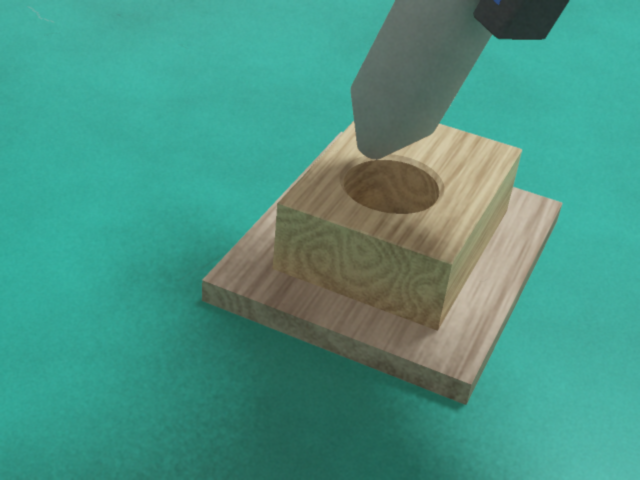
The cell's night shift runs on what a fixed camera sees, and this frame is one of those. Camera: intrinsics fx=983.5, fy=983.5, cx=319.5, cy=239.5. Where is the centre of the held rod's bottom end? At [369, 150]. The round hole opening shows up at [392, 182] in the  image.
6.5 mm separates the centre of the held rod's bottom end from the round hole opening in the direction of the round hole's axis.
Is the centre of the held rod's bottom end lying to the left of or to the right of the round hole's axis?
left

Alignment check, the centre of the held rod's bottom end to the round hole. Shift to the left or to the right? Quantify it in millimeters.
right, 7 mm

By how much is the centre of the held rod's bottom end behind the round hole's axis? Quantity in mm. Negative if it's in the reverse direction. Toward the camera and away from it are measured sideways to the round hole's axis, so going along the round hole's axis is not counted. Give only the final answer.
4
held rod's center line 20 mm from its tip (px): [402, 91]
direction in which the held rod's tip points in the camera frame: [-0.39, 0.71, 0.58]
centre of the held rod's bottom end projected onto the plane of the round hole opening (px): [366, 170]
